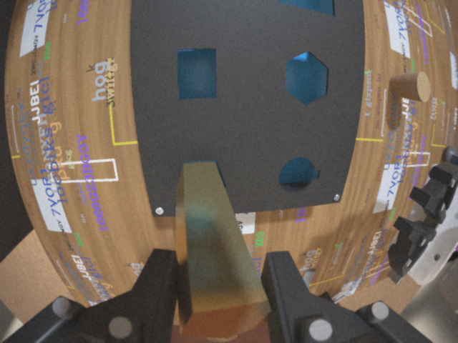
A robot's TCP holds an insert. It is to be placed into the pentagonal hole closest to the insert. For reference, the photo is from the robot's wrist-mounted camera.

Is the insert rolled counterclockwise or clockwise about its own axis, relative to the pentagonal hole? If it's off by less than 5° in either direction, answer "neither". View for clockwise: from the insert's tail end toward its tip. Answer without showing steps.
neither
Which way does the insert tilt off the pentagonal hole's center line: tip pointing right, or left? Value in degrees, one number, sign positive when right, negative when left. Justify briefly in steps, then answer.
Tip at x=199, y=181
50 mm back along its center line: x=216, y=268
If it were straight, that would be at x=198, y=267
The difference has a component of 18.2 px right
At about 3.65 px/mm, that's 18.2 / 3.65 = 5.0 mm
Its tail end leans asin(5.0 / 50) = 6° that way, so its tip points left
So: -6
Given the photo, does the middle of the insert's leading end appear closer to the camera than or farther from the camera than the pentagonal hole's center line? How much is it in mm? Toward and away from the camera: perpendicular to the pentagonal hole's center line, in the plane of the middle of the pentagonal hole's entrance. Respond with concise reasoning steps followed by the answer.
Tip at x=199, y=181, pentagonal hole at x=201, y=180
Gap along the axis ≈ 9.3 mm
Pushed straight in, it lands at x=200, y=173
Its miss has a component of 7.7 px closer to the camera
Scale that way ≈ 1.7 px/mm
Offset = 7.7 / 1.7 = 4.5 mm
So: 4.5 mm closer
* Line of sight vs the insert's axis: 29°
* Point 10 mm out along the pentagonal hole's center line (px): x=201, y=190
